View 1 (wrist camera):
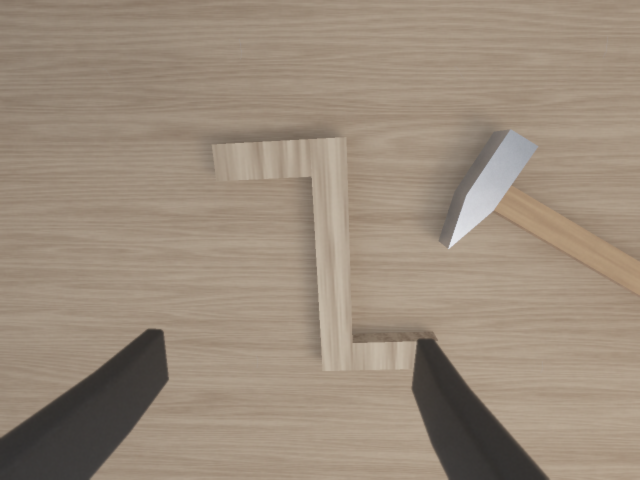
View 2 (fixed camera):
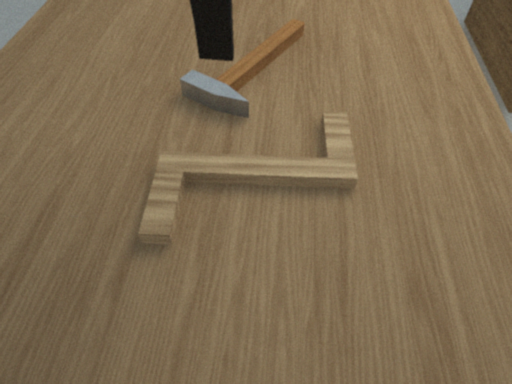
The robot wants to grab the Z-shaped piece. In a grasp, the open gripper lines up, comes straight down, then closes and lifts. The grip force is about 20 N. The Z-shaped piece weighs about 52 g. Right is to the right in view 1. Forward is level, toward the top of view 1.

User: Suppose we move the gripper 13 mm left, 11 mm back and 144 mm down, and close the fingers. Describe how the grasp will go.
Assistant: A finger hits the Z-shaped piece on the way in.

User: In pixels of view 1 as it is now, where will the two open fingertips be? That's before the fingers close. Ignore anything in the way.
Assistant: (247, 250) and (344, 253)

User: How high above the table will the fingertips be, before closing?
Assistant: 1 mm
